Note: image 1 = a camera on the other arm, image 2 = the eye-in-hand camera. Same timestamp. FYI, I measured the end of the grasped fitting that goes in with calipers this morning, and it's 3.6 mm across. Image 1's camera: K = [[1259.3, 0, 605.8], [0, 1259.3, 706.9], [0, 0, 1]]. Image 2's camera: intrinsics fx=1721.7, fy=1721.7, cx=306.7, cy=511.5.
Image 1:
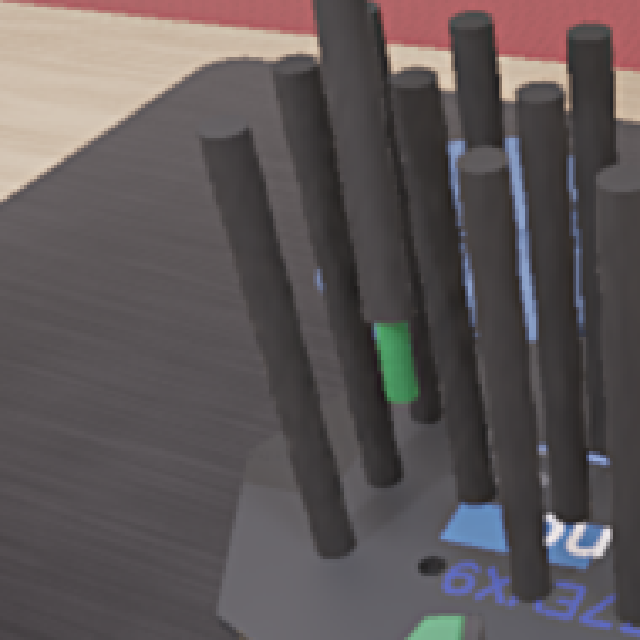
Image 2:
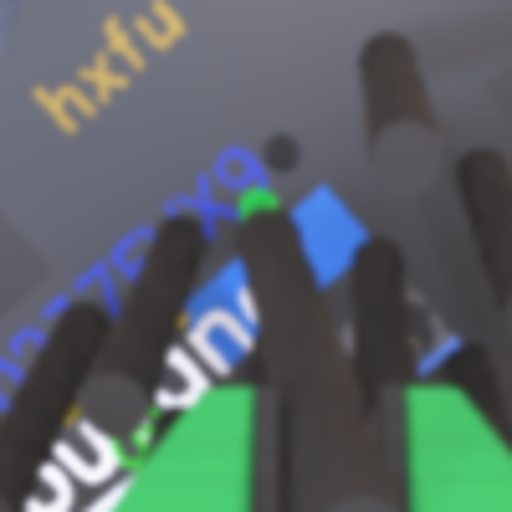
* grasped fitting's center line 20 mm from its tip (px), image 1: [375, 228]
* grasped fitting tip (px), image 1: [402, 396]
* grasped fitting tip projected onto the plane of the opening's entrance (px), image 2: [270, 153]
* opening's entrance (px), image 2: [281, 152]
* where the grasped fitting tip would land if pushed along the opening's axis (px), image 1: [436, 571]
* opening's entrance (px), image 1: [431, 566]

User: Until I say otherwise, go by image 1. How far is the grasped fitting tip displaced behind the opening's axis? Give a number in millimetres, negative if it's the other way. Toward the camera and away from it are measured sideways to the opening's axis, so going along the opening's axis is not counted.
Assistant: -1.1

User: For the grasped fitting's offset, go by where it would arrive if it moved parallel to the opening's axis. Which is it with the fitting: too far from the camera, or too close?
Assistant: Too close to the camera, 1.1 mm.
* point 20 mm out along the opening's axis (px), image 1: [408, 448]
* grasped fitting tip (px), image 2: [258, 207]

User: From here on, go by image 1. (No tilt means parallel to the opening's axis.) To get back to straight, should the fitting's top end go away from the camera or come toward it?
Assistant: Toward

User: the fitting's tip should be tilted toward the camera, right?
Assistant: no
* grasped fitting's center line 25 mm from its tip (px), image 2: [284, 293]

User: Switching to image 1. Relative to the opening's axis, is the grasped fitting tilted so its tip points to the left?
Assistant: yes
